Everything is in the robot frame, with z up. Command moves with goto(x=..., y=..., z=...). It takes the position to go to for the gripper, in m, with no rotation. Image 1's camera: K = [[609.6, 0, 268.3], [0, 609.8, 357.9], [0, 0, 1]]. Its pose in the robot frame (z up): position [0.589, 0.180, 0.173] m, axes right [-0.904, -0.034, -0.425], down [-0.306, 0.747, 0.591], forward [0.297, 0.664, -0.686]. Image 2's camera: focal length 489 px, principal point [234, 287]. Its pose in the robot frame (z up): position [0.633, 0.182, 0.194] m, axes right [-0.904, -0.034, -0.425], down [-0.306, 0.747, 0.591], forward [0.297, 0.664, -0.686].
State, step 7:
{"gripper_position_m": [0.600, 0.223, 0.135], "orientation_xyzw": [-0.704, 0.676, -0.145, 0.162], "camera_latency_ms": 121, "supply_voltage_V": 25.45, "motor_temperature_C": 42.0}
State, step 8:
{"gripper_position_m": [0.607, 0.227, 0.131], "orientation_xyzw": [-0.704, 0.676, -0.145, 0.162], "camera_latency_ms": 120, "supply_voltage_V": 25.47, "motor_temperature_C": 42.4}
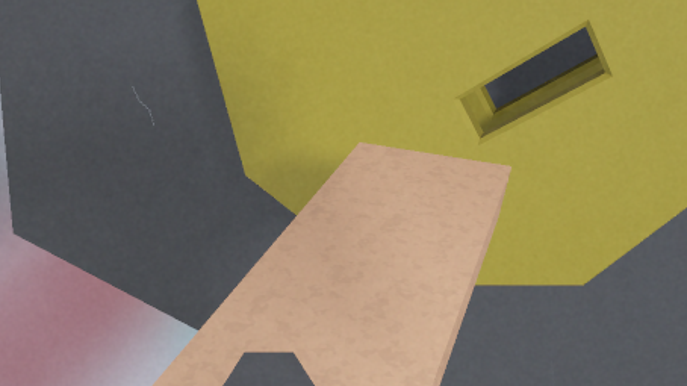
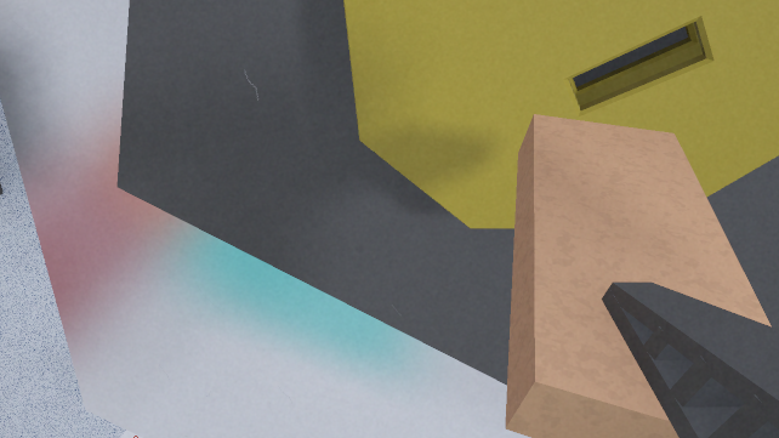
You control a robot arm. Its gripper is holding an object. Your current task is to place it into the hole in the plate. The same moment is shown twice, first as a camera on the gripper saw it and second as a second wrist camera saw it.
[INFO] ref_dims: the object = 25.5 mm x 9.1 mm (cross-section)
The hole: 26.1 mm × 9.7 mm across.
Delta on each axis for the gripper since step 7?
[0.007, 0.004, -0.004]
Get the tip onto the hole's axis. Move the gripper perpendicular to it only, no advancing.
goto(x=0.597, y=0.221, z=0.131)
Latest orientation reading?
[-0.704, 0.676, -0.145, 0.162]
